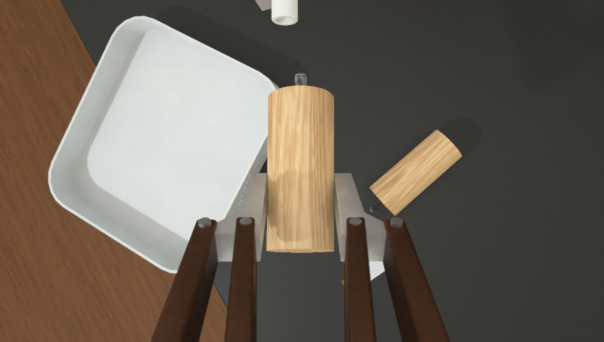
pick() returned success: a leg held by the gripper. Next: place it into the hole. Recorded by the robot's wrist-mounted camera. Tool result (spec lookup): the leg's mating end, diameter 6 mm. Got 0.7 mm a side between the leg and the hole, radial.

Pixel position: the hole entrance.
(284, 20)

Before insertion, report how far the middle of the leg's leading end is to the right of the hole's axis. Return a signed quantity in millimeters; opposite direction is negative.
7.8

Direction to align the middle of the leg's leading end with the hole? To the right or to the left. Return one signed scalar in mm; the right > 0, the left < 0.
-7.8

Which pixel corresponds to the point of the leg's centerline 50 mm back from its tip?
(300, 178)

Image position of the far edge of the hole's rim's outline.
(284, 23)

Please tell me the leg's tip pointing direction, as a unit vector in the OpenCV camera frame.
[0.00, -0.97, 0.23]

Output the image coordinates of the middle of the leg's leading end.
(301, 75)

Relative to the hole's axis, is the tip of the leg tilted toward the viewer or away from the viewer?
away

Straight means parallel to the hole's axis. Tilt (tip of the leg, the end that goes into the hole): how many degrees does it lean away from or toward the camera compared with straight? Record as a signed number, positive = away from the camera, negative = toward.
11°

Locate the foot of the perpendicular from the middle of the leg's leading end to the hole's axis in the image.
(284, 74)

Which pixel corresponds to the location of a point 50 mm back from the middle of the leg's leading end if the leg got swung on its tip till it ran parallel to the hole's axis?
(300, 180)

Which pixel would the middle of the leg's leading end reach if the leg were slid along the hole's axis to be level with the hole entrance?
(301, 23)

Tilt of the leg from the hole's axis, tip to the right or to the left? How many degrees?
0°

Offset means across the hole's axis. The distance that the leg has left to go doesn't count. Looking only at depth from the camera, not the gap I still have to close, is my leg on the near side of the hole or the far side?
It's on the far side.

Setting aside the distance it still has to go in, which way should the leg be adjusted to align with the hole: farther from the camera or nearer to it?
Nearer

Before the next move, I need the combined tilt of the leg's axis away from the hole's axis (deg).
11°
